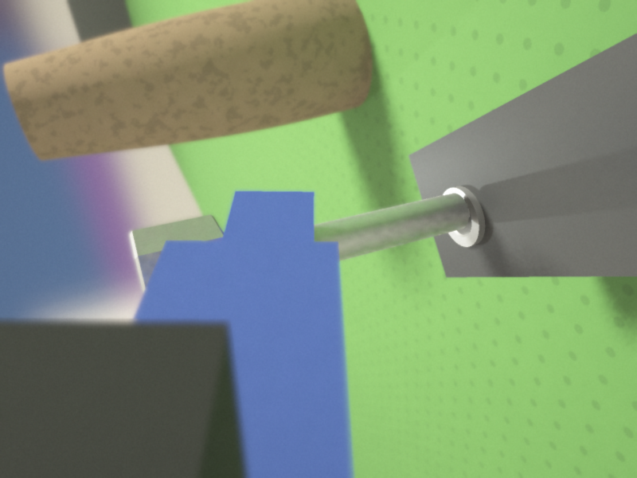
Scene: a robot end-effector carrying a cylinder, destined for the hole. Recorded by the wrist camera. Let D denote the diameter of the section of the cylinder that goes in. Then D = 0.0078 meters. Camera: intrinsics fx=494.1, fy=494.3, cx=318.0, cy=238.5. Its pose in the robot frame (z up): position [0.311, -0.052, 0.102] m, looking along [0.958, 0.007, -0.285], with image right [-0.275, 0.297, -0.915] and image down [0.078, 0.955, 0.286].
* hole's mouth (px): [458, 217]
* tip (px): [459, 210]
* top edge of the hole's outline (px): [452, 200]
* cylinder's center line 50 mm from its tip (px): [222, 268]
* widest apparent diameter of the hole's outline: 37 px
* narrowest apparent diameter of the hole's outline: 21 px
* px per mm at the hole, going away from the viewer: 2.6
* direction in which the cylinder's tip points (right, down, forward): [0.92, -0.22, 0.34]
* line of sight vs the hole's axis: 57.6°
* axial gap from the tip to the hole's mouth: 0.1 cm
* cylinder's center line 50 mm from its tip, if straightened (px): [225, 286]
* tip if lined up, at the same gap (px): [453, 219]
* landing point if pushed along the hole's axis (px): [465, 208]
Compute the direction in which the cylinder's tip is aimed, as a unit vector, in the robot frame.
[0.05, 0.06, -1.00]
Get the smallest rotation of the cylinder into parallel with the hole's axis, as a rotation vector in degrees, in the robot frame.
[-4, 3, 0]
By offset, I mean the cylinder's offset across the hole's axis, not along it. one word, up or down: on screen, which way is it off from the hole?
up
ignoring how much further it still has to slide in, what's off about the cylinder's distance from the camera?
it's too close
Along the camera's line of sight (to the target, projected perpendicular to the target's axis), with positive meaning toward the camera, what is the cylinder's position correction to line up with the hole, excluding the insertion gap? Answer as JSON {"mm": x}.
{"mm": -3}
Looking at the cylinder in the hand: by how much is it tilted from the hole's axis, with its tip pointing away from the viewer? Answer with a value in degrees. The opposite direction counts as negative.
3.3
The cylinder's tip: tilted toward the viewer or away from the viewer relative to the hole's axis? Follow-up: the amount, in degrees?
away, 3.3°
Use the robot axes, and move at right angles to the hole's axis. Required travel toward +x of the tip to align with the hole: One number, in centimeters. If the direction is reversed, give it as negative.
0.3
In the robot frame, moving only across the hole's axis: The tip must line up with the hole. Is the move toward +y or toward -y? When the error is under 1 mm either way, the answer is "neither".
+y
